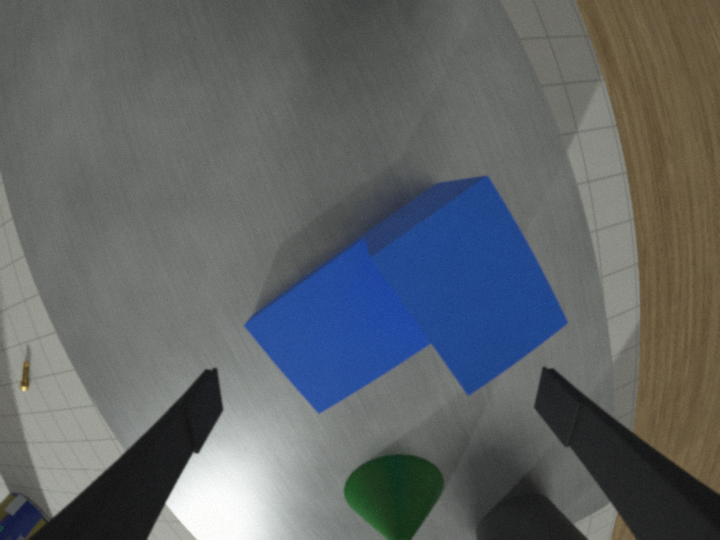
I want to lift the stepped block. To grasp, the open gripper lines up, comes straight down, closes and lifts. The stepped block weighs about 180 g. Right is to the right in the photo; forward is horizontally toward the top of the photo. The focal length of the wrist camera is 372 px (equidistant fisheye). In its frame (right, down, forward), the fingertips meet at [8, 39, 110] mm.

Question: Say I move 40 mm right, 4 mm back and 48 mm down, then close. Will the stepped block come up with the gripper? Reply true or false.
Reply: false

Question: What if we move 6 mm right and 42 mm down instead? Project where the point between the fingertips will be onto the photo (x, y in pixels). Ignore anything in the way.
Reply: [391, 343]

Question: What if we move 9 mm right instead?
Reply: [412, 395]
